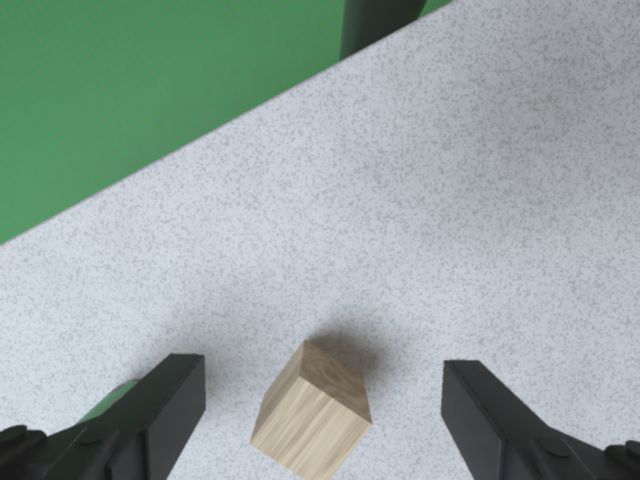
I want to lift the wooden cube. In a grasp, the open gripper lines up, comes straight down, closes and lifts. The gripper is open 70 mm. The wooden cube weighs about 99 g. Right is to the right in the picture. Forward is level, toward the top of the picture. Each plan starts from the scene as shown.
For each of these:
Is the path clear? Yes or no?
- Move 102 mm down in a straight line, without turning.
Yes
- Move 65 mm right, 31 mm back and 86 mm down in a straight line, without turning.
Yes
